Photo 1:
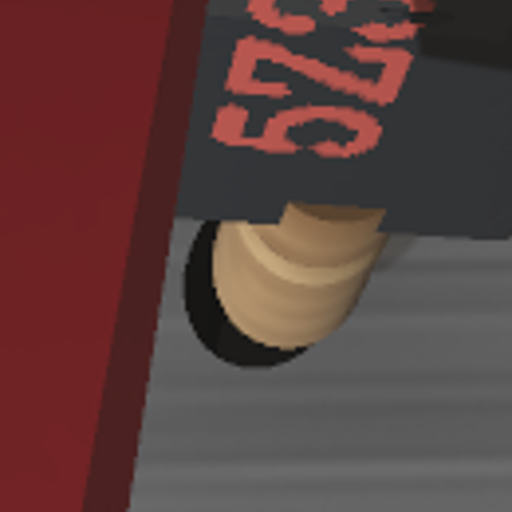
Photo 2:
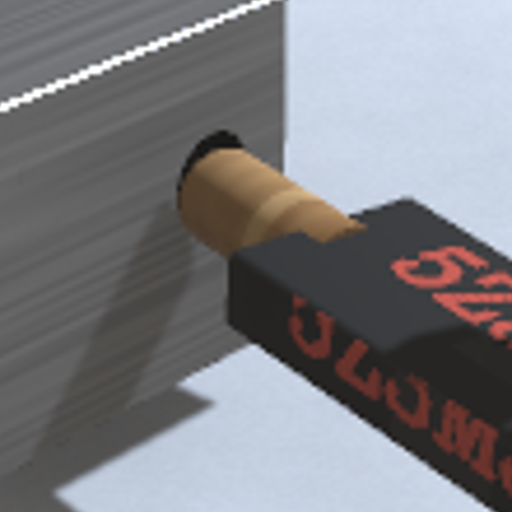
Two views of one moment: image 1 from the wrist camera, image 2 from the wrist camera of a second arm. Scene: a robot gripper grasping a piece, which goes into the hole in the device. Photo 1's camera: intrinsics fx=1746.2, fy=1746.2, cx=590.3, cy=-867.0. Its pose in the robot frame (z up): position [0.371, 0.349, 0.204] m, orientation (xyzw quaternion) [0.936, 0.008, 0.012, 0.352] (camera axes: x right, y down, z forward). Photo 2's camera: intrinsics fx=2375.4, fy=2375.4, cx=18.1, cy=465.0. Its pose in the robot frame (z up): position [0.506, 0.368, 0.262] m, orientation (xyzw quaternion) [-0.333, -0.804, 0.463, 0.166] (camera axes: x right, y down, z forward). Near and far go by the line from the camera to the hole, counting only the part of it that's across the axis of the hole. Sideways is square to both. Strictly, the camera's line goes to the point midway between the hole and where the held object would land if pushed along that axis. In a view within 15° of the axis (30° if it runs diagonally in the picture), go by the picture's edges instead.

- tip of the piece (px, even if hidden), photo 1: x=290, y=259
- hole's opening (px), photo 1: x=266, y=271
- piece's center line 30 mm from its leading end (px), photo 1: x=381, y=29
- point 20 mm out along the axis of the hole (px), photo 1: x=228, y=145
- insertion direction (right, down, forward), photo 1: [-0.02, 0.75, 0.66]
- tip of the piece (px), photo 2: x=217, y=193
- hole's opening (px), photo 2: x=212, y=181
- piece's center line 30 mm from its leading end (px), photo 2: x=423, y=328
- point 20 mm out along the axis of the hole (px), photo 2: x=381, y=243
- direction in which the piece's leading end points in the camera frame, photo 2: [-0.51, -0.46, 0.73]
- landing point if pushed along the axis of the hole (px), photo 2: x=200, y=186
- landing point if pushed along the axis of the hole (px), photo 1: x=294, y=270

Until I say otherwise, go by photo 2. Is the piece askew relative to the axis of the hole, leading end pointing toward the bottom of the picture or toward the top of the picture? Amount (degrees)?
up, 9°

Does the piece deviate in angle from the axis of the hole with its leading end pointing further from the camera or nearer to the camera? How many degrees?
further, 10°

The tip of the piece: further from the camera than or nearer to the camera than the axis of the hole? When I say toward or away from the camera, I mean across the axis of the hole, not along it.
nearer

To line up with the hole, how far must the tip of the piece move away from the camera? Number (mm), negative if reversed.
1
